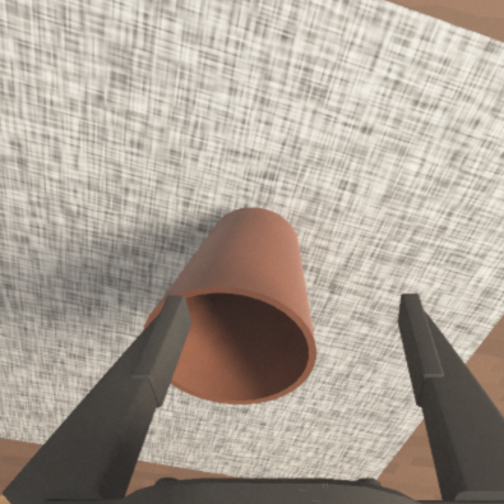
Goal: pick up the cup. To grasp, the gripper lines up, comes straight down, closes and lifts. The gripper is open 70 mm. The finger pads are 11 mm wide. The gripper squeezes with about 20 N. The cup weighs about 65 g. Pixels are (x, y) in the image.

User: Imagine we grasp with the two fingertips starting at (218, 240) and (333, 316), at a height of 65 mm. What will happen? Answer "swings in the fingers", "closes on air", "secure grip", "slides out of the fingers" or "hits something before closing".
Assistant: slides out of the fingers
